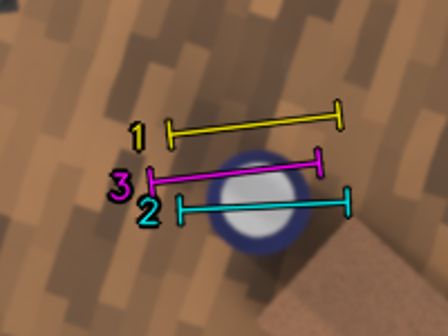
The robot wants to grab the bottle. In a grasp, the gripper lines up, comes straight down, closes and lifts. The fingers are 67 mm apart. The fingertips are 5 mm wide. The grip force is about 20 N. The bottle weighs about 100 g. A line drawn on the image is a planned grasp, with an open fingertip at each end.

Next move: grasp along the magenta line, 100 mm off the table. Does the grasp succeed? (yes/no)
no
